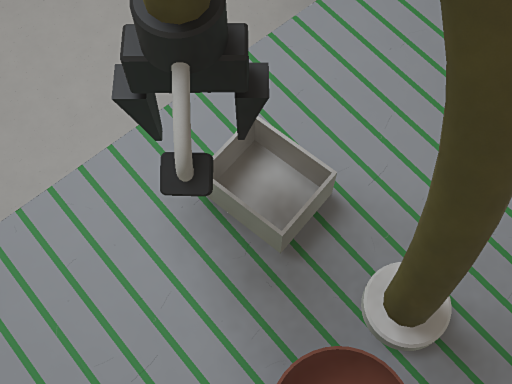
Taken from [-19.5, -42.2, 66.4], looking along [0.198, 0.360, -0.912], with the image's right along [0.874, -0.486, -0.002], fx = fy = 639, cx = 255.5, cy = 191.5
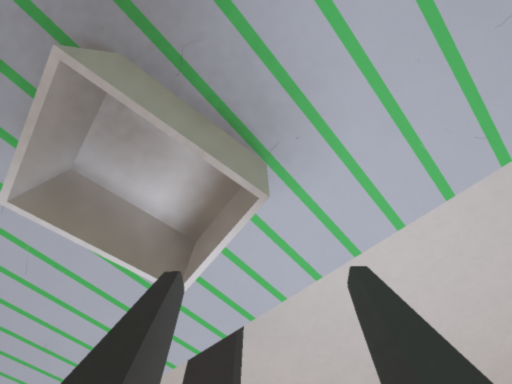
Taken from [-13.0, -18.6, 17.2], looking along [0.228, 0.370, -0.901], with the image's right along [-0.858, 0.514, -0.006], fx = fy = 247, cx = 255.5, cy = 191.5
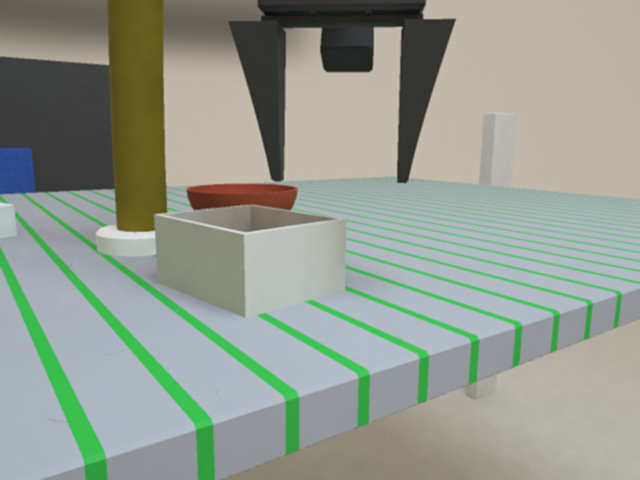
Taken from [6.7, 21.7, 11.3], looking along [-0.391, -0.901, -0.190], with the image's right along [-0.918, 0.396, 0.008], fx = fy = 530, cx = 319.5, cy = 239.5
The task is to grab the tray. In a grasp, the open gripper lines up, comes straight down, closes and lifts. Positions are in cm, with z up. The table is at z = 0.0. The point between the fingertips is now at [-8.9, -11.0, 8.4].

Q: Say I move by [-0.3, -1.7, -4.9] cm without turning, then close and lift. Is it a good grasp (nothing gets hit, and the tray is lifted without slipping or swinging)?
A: Yes.

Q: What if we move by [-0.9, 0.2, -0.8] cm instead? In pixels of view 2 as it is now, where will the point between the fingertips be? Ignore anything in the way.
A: [282, 261]

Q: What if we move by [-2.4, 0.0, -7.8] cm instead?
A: [290, 185]
